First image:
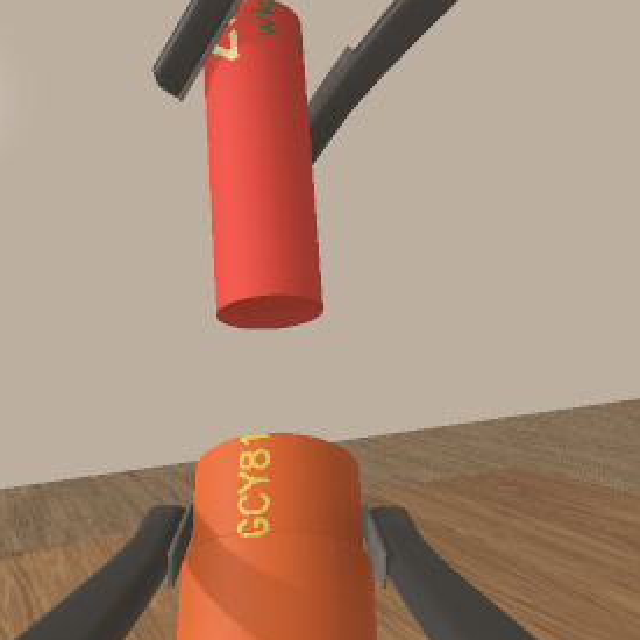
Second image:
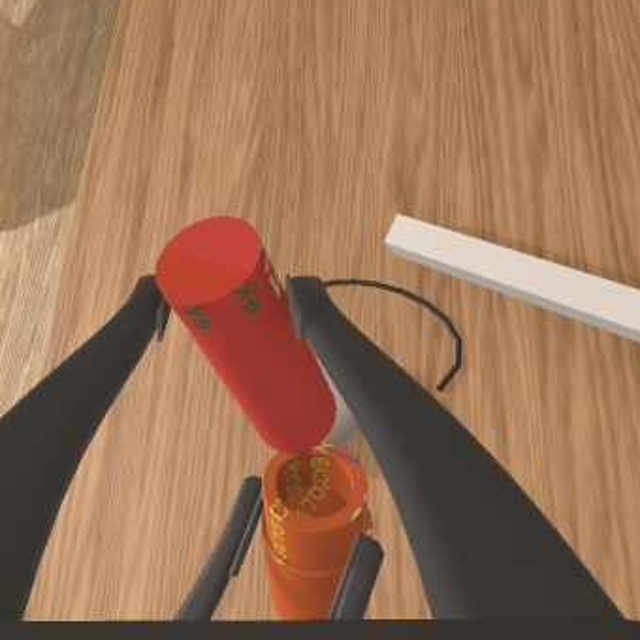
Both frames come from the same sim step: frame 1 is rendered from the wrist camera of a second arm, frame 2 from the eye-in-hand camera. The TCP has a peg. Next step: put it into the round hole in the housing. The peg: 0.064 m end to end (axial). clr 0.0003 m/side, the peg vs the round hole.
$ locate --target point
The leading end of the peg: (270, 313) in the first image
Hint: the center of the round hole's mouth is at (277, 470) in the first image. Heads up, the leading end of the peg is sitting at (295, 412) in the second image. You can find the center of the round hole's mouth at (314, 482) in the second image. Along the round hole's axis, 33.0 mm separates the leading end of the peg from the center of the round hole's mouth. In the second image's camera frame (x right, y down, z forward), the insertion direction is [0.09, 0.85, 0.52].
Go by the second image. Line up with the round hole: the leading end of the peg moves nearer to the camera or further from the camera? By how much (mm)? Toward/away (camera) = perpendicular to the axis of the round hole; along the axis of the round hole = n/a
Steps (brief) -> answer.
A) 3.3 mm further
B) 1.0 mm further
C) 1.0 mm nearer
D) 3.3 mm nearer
The second image: tip at (295, 412), round hole at (314, 482)
The first image: tip at (270, 313), round hole at (277, 470)
Let g be the gap along the axis, d the offset away from the second image's camera, and s the offset to the right in the second image
s ≈ -4.0 mm
In the second image it looks 16.7 mm out along the axis: 0.59 g + 0.81 d + 0.01 s = 16.7
In the first image it looks 31.8 mm out along the axis: 0.9 g - 0.37 d - 0.24 s = 31.8
Solving: g = 32.9 mm, d = -3.3 mm
=> A
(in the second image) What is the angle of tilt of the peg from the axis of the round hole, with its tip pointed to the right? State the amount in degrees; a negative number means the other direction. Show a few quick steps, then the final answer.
Tip at (295, 412)
50 mm back along its center line: (231, 300)
If it were straight, that would be at (284, 254)
The difference has a component of 53.6 px to the left
At about 4.68 px/mm, that's 53.6 / 4.68 = 11.5 mm
Its tail end leans asin(11.5 / 50) = 13° that way, so its tip points to the right
=> 13
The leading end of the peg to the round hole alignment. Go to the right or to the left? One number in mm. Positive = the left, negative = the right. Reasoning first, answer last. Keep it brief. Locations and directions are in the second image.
Tip at (295, 412), round hole at (314, 482)
Gap along the axis ≈ 33.0 mm
Pushed straight in, it lands at (300, 492)
Its miss has a component of 14.1 px to the left
Scale that way ≈ 3.5 px/mm
Offset = 14.1 / 3.5 = 4.0 mm
=> -4.0
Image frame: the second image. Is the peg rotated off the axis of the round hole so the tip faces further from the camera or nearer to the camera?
Further
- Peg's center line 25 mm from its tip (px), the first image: (262, 199)
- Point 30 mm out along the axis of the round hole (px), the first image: (278, 339)
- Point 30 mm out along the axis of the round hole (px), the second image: (310, 410)
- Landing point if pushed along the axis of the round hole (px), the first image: (268, 459)
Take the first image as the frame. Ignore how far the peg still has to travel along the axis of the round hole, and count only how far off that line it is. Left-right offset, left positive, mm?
1.7 mm
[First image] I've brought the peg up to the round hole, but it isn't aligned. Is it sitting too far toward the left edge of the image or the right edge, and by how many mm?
The left edge, 1.7 mm
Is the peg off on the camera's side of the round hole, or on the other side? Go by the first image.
the camera's side
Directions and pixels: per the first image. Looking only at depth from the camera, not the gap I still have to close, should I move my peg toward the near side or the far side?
Toward the far side.
